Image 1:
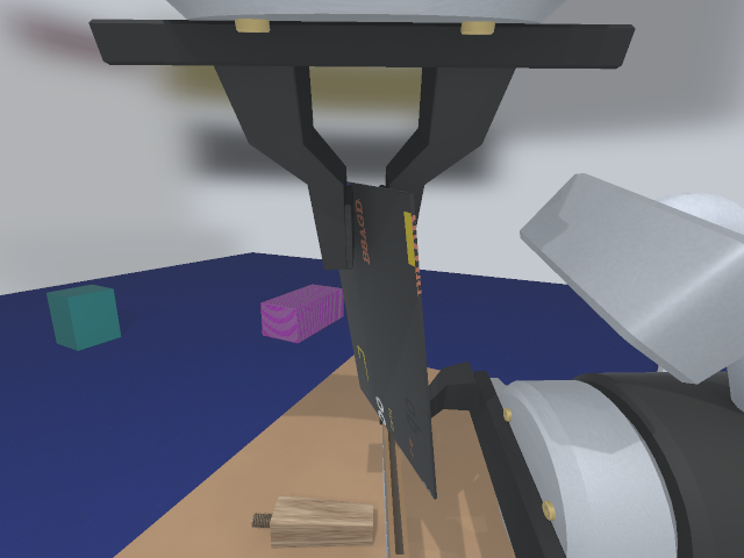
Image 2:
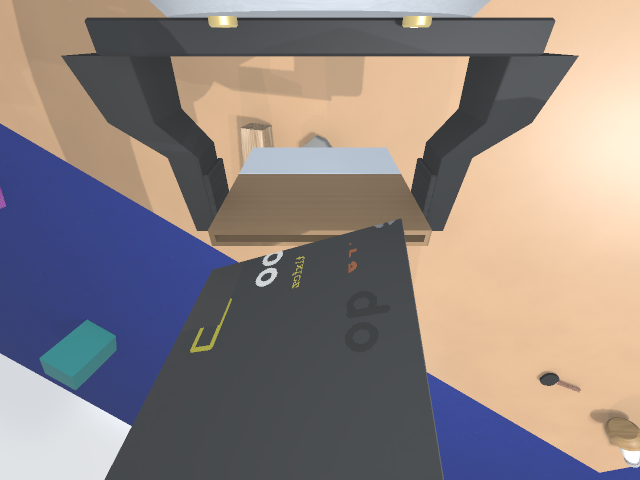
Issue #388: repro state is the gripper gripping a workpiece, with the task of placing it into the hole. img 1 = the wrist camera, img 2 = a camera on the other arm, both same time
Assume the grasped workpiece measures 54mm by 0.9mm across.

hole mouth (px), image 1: [392, 456]
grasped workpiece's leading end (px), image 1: [391, 432]
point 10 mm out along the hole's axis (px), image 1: [393, 438]
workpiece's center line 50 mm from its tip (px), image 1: [373, 308]
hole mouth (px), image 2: [319, 238]
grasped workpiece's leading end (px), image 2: [295, 248]
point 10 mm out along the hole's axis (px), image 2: [319, 263]
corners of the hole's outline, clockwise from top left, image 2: [214, 235], [425, 235], [423, 241], [216, 241]
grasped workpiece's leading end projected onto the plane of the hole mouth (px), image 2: [296, 238]
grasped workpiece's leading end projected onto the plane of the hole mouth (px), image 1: [391, 439]

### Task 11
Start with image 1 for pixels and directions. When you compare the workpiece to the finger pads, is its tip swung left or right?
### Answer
right

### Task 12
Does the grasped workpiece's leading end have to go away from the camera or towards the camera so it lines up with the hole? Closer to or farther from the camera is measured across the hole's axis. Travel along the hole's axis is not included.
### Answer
towards

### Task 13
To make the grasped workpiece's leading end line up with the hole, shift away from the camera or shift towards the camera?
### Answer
towards

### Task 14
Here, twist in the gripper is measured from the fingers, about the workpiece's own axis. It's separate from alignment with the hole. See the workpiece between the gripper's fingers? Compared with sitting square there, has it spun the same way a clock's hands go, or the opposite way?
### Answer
It has spun the opposite way to a clock's hands, by 24°.

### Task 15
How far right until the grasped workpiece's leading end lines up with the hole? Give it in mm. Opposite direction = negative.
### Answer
0.6

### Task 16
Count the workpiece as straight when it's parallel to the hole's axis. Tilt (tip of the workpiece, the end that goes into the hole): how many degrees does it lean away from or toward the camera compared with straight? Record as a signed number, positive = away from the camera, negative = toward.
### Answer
-6°

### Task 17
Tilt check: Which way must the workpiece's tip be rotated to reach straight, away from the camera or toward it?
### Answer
The tip must be rotated 6° away from the camera.

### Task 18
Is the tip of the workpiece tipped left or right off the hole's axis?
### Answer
right

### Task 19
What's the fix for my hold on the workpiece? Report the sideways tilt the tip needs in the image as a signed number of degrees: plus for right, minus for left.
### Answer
-6°

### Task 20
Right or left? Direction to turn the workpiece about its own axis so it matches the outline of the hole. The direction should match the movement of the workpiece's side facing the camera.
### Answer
left

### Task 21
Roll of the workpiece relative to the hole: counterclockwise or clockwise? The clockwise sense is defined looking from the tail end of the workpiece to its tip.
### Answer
counterclockwise
